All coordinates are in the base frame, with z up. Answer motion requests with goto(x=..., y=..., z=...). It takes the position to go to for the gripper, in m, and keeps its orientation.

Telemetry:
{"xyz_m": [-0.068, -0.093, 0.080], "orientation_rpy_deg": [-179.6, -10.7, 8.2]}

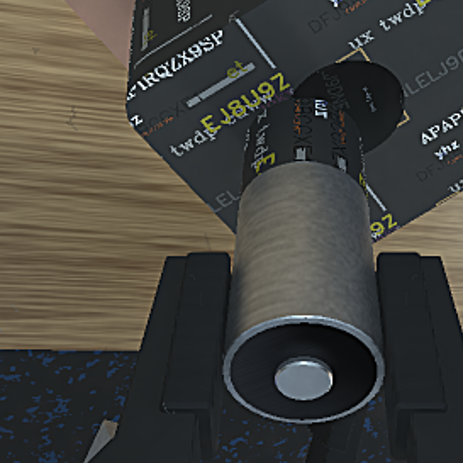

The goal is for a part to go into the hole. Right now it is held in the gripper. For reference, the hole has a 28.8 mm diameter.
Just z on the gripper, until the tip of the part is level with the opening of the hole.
goto(x=-0.068, y=-0.093, z=0.075)
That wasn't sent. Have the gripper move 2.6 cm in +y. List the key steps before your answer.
Now at [-0.068, -0.093, 0.080]
Move by [0.000, 0.026, 0.000]
x: -0.068 + 0.000 = -0.068
y: -0.093 + 0.026 = -0.067
z: 0.080 + 0.000 = 0.080
So: goto(x=-0.068, y=-0.067, z=0.080)
